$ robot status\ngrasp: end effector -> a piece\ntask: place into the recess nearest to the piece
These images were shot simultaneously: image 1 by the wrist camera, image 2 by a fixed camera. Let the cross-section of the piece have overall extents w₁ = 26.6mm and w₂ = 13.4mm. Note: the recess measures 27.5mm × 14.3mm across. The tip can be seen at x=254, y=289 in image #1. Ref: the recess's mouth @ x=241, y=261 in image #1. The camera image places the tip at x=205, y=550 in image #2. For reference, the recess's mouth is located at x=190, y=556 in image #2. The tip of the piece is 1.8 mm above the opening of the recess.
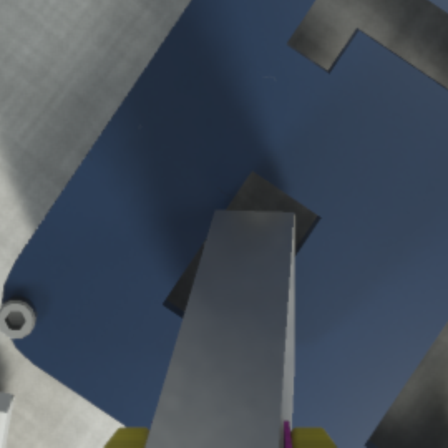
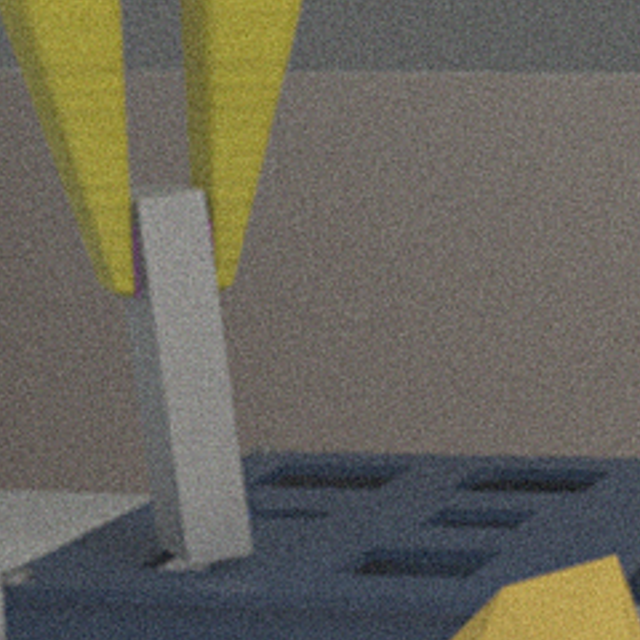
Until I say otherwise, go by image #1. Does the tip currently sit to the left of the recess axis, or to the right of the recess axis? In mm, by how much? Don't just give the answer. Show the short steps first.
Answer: Tip at x=254, y=289, recess at x=241, y=261
Gap along the axis ≈ 1.8 mm
Pushed straight in, it lands at x=254, y=285
Its miss has a component of 11.9 px right
Scale that way ≈ 5.87 px/mm
Offset = 11.9 / 5.87 = 2.0 mm
Answer: right, 2.0 mm
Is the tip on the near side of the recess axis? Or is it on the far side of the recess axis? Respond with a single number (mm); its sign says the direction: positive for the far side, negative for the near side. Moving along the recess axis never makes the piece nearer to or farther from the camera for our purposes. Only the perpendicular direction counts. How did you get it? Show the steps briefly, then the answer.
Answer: Image #1: tip at x=254, y=289, recess at x=241, y=261
Image #2: tip at x=205, y=550, recess at x=190, y=556
Let g be the gap along the axis, d the offset away from image #1's camera, and s the offset to the right in image #1
s ≈ 2.0 mm
In image #1 it looks 4.5 mm out along the axis: 0.38 g + 0.93 d - 0.01 s = 4.5
In image #2 it looks 1.1 mm out along the axis: 0.98 g - 0.18 d + 0.05 s = 1.1
Solving: g = 1.8 mm, d = 4.1 mm
Answer: +4.1
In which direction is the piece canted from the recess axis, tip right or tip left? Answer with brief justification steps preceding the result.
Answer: Tip at x=254, y=289
30 mm back along its center line: x=241, y=380
If it were straight, that would be at x=259, y=383
The difference has a component of 18.1 px left
At about 7.2 px/mm, that's 18.1 / 7.2 = 2.5 mm
Its back end leans asin(2.5 / 30) = 5° that way, so its tip points right
Answer: right
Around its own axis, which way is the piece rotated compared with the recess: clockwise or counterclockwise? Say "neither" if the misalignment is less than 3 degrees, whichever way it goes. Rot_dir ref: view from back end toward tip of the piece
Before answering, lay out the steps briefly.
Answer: Across its tip, its midline runs from x=215, y=288 to x=294, y=291
Matched to the recess, that would run from x=222, y=266 to x=287, y=313
So it's rolled about 34° counterclockwise
Answer: counterclockwise
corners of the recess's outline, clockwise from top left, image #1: x=252, y=170, x=321, y=217, x=231, y=351, x=161, y=304
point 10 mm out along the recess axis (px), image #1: x=242, y=286
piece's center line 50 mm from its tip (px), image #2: x=171, y=308
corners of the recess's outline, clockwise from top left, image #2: x=134, y=568, x=180, y=542, x=244, y=544, x=200, y=570
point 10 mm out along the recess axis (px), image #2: x=187, y=508
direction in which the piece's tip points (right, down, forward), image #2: [0.10, 0.95, 0.30]
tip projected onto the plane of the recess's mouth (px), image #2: x=205, y=558
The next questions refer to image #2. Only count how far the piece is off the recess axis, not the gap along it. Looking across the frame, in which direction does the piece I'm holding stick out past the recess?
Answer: To the right.
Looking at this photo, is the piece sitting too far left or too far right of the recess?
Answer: It's sitting too far right.
